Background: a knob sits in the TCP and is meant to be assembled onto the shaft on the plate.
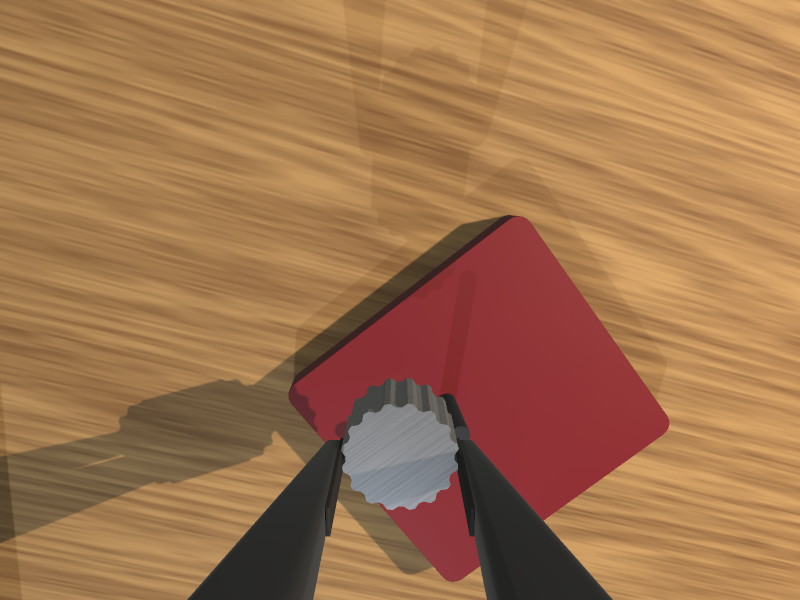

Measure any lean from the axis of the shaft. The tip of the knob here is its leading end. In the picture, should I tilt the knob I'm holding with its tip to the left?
Yes

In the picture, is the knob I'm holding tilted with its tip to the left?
No

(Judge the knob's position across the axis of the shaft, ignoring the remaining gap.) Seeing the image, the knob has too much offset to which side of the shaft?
The left

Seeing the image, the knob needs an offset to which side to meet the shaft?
The right

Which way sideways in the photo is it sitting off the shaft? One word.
left

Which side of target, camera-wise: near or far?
Near.

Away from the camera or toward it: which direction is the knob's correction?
Away from the camera.

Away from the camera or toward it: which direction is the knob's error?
Toward the camera.
